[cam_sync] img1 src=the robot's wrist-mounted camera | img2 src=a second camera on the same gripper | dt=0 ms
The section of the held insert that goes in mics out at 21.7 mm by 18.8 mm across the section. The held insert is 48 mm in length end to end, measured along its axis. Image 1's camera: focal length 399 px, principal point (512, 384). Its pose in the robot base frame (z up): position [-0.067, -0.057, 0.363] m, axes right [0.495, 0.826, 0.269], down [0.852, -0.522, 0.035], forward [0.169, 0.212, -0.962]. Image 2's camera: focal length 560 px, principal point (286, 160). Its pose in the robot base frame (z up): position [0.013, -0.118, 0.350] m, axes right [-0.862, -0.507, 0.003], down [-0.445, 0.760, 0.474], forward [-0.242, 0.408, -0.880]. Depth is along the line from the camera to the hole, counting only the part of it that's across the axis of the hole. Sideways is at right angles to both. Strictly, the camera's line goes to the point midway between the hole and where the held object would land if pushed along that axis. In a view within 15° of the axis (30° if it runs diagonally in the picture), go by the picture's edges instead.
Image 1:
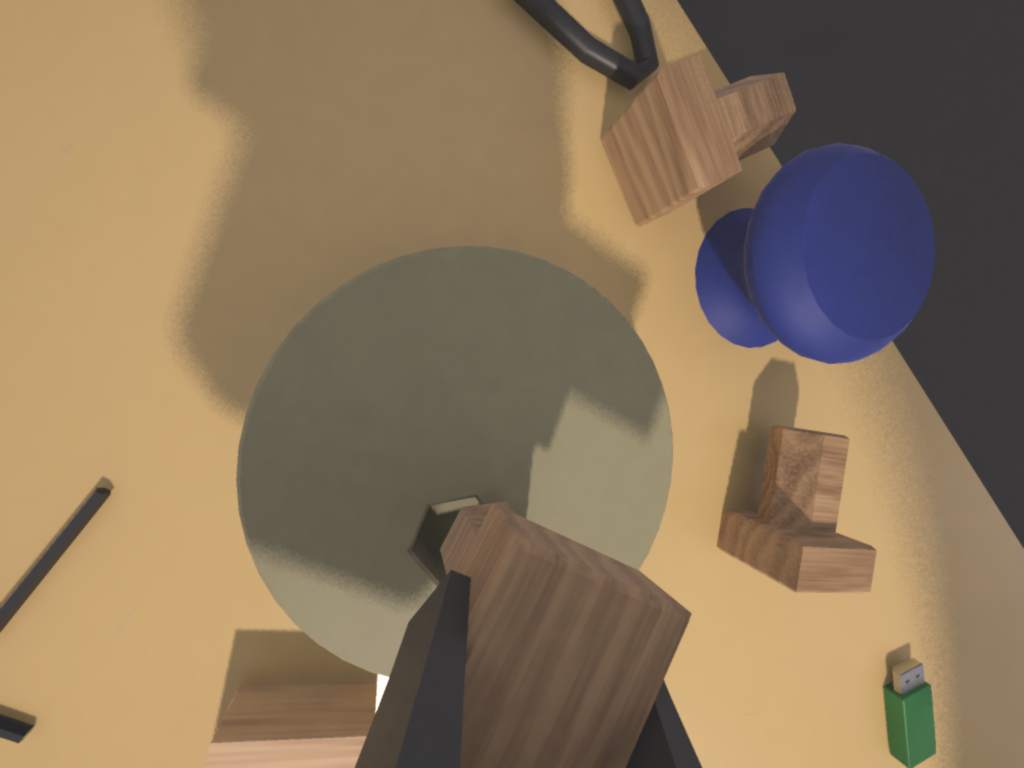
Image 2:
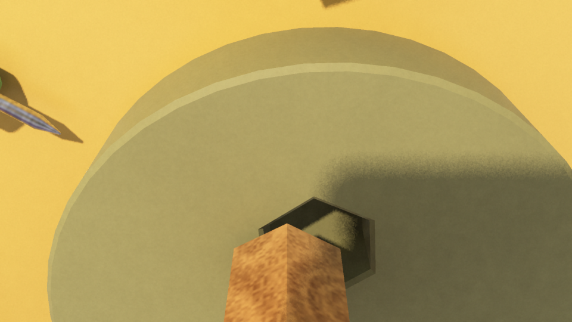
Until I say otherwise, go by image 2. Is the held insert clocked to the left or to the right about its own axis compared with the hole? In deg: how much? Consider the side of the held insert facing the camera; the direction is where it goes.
5° right

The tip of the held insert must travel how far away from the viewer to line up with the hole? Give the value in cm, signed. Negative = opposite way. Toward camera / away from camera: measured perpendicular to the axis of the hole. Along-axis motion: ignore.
-0.26

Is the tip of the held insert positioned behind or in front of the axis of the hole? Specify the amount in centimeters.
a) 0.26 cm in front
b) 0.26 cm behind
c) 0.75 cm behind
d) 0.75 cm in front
b
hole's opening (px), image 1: (457, 540)
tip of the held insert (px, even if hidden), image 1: (484, 540)
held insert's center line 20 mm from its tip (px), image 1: (506, 582)
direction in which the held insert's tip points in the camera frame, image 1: [-0.28, -0.03, 0.96]
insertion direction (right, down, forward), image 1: [-0.27, -0.03, 0.96]
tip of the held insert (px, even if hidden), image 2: (287, 268)
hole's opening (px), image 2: (318, 251)
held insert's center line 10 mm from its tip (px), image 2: (286, 307)
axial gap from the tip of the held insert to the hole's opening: 0.13 cm
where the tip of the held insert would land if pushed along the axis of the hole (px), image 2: (287, 264)
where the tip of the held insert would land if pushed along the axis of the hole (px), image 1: (483, 538)
